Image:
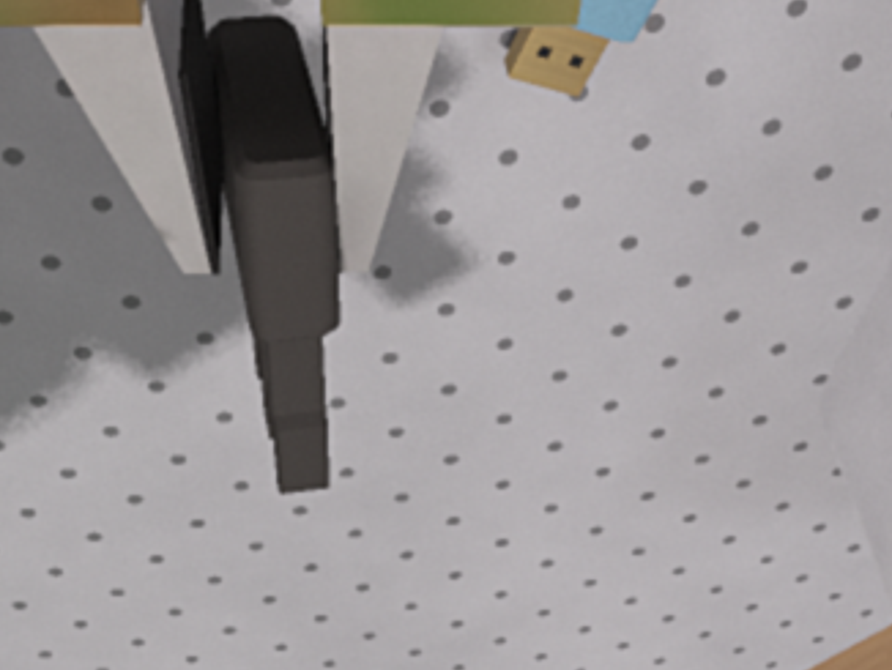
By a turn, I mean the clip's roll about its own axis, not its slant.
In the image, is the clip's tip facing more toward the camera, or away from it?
away
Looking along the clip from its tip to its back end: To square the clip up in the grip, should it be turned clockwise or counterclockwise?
counterclockwise
